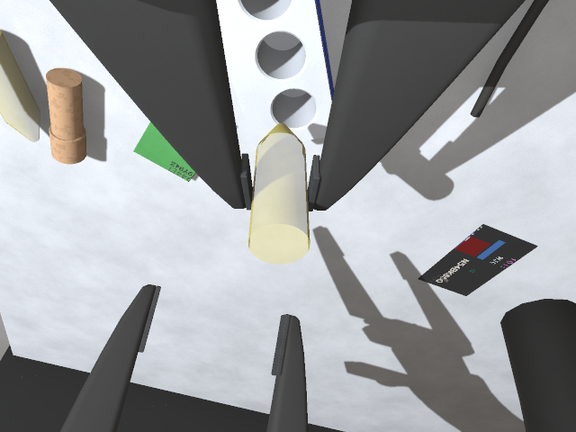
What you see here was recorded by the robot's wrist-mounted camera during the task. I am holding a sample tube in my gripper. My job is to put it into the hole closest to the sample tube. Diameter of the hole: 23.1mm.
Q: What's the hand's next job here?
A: Move the sample tube 6.5 mm right and 2.9 mm away from the camera. Then guide it straight in.

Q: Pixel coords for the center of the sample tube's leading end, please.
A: (281, 128)

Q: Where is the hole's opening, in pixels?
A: (294, 110)

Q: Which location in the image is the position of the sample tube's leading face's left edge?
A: (275, 128)

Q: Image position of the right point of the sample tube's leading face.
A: (287, 128)

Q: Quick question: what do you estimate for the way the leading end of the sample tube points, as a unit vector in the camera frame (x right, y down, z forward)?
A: [0.00, -0.71, 0.70]

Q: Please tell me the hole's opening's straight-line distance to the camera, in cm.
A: 22.9 cm

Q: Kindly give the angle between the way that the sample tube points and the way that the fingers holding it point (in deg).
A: 66°

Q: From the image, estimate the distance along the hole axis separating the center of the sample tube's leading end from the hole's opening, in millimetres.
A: 20.6 mm

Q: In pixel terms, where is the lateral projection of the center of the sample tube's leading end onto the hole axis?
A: (294, 133)

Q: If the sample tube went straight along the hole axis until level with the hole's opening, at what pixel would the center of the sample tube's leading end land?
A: (281, 105)

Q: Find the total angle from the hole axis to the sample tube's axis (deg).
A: 0°
